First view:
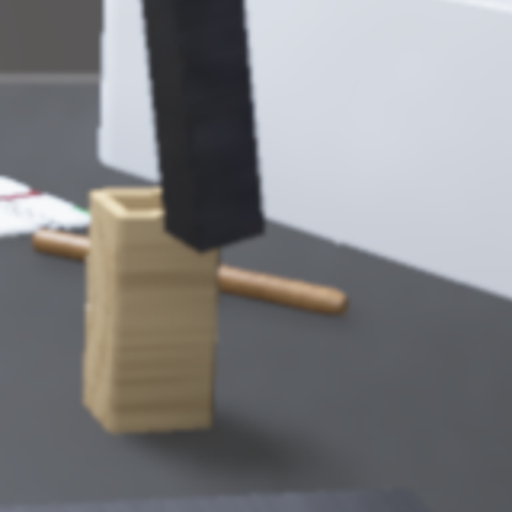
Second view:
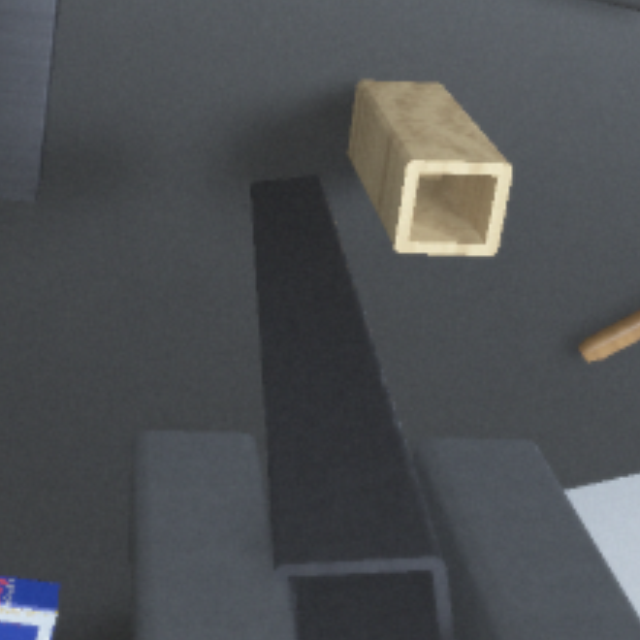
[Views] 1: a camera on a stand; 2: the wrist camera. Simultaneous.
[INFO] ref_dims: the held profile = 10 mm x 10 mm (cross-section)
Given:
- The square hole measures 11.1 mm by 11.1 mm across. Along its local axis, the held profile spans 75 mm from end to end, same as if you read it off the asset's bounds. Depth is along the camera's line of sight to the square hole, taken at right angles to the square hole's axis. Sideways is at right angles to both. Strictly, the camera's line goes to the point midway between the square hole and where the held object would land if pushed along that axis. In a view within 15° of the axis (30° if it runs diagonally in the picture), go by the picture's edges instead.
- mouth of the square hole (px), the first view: (156, 202)
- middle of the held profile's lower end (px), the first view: (214, 232)
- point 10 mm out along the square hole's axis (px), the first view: (158, 129)
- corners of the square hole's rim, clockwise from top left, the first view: (105, 194), (182, 191), (207, 210), (128, 212)
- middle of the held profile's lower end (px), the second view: (289, 212)
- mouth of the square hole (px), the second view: (452, 209)
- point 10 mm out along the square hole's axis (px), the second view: (478, 247)
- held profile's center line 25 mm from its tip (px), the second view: (303, 287)
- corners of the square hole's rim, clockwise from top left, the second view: (419, 172), (498, 175), (485, 244), (408, 241)
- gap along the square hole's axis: 1 mm
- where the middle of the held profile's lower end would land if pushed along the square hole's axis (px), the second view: (288, 207)
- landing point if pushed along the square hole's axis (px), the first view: (214, 243)

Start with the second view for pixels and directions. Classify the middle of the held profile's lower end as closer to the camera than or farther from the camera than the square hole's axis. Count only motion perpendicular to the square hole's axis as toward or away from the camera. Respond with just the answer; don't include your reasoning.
closer

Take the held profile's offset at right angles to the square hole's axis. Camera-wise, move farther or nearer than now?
Farther

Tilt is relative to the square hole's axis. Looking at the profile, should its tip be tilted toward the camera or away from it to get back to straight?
toward

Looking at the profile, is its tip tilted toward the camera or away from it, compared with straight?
away

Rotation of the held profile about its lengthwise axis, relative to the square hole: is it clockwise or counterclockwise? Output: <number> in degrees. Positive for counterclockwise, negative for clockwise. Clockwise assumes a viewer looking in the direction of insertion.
11

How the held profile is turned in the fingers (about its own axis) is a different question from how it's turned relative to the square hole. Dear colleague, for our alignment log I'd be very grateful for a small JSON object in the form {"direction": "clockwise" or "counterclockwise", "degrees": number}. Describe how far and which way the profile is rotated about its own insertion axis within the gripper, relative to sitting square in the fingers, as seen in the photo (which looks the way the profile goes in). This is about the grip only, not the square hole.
{"direction": "counterclockwise", "degrees": 11}

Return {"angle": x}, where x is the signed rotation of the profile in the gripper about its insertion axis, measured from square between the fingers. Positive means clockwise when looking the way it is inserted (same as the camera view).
{"angle": -11}

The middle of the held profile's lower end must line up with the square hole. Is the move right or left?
right

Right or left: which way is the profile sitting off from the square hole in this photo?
left

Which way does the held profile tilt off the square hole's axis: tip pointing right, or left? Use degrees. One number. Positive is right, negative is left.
1

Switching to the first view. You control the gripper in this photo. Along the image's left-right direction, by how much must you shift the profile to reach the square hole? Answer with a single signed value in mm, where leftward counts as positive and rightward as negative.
+8 mm

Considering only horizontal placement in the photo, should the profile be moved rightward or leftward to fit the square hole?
It should be moved leftward.
